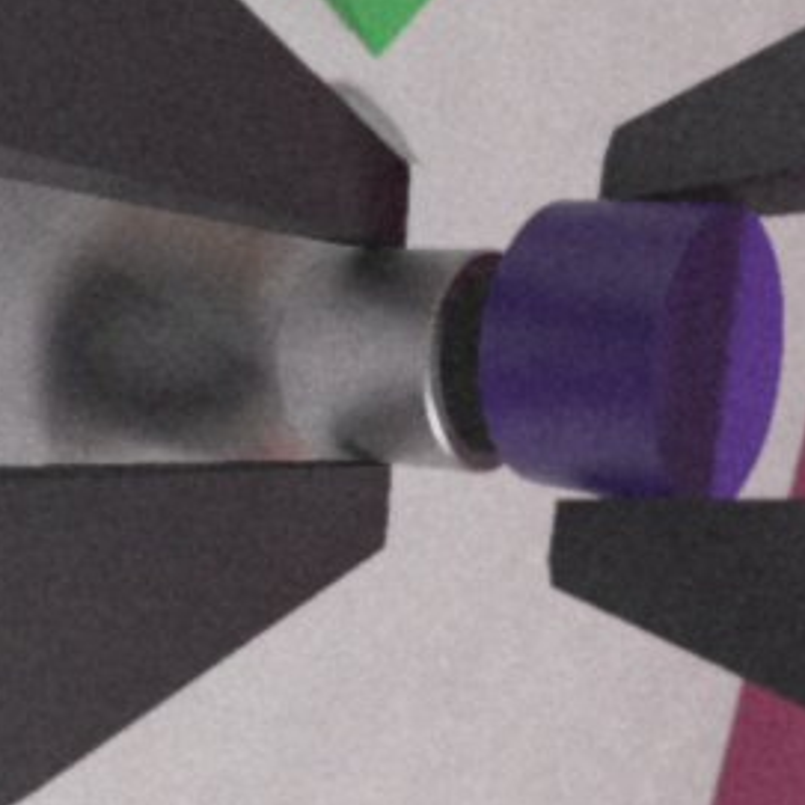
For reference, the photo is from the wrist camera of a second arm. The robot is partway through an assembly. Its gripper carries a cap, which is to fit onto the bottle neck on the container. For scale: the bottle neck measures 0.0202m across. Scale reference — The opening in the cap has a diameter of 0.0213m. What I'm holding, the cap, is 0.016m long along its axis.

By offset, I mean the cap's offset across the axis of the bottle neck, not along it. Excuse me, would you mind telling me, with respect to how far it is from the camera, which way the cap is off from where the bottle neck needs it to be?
Too far from the camera
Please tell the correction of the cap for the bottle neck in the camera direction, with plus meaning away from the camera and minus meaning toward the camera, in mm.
-3.0 mm
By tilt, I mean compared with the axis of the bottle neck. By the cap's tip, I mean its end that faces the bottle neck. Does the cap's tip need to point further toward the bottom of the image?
Yes
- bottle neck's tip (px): x=493, y=361
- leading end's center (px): x=559, y=342
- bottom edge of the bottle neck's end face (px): x=489, y=469
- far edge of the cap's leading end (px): x=626, y=346
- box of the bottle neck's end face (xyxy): [429, 252, 548, 469]
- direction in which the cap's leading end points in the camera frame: [-0.82, -0.10, 0.57]
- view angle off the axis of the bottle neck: 57 degrees
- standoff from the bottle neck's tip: 4.9 mm
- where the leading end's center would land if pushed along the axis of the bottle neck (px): x=512, y=340
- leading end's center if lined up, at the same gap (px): x=541, y=363
